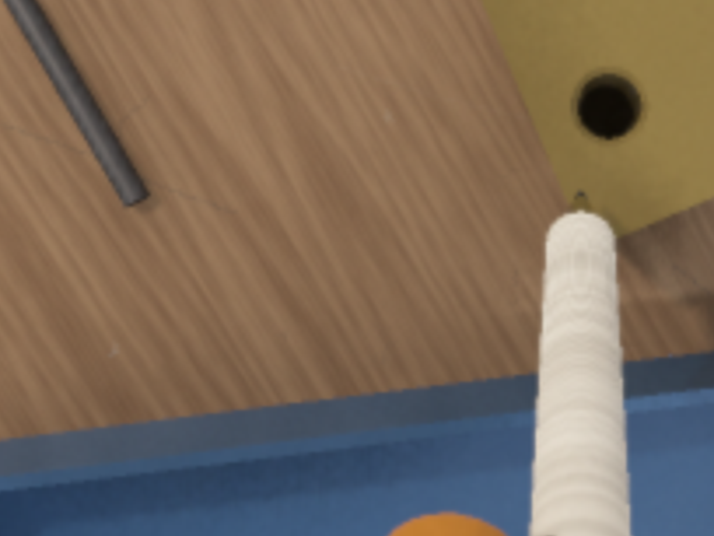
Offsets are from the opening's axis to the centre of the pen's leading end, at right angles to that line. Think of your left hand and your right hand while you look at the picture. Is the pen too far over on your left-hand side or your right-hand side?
It's too far over on the left-hand side.
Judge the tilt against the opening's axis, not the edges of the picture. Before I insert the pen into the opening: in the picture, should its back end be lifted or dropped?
Lifted
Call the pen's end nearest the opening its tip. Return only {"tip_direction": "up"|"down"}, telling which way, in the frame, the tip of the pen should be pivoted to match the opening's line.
{"tip_direction": "down"}
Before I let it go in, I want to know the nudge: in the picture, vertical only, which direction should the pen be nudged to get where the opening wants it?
Up
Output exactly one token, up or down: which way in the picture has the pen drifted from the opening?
down
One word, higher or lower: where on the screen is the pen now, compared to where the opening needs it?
lower
